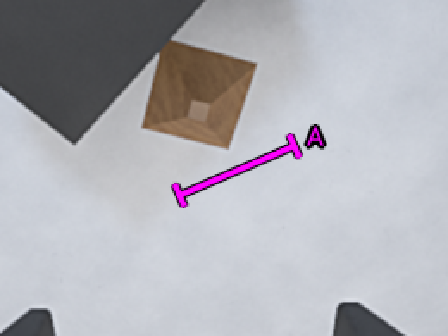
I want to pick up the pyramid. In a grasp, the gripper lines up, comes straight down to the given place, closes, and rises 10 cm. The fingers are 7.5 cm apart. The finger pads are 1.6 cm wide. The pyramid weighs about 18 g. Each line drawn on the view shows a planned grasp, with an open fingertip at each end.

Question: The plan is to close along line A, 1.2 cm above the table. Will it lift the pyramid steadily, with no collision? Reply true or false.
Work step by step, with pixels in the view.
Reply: Open fingertips: [179, 195] and [294, 146]
Way in: clear.
Between the pads: nothing. They close 1.7 cm to the side of it.
Answer: false
